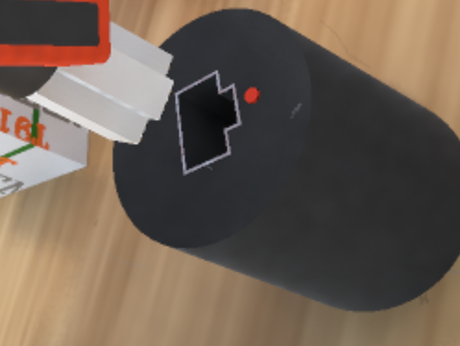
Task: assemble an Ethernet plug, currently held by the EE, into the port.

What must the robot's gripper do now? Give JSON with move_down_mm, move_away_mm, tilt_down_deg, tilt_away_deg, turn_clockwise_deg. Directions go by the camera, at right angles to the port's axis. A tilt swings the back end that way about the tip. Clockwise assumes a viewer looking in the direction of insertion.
{"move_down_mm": -0.6, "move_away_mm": 2.6, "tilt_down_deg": 2, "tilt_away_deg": -8, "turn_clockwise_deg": -31}
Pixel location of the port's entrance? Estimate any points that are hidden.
[201, 122]
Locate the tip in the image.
[142, 99]
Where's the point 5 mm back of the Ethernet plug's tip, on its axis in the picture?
[109, 82]
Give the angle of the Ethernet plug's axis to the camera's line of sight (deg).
59
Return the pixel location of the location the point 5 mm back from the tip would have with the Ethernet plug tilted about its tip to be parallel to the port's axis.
[111, 85]
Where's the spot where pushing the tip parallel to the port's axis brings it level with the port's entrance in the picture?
[212, 132]
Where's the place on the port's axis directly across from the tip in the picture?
[132, 89]
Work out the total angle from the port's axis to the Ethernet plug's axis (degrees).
8
